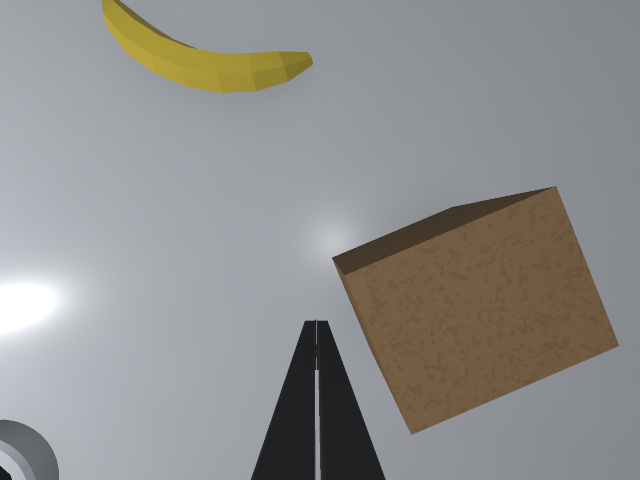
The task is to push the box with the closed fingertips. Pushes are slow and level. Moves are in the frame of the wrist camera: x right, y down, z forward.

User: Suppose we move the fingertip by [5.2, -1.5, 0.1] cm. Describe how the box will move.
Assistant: It slides along with almost no turn.
